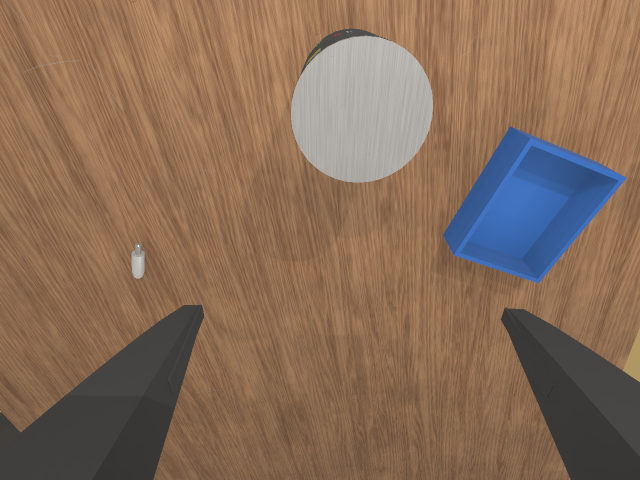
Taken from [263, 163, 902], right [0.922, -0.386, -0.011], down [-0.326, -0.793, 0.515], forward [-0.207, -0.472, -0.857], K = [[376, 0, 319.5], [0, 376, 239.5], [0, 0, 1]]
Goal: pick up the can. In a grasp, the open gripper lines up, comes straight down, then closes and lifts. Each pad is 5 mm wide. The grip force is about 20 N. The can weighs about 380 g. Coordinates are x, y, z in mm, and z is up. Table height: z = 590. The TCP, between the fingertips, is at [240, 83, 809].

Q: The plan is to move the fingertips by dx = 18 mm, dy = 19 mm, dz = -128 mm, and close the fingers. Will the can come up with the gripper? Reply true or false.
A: true

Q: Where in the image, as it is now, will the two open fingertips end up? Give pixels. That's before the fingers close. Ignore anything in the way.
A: [273, 129] and [440, 131]

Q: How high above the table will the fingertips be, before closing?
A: 92 mm

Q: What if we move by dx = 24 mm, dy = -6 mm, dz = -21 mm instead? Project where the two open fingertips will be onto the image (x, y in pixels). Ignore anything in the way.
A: [283, 263] and [547, 266]

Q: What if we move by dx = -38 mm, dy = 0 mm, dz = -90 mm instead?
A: [189, 219] and [365, 221]
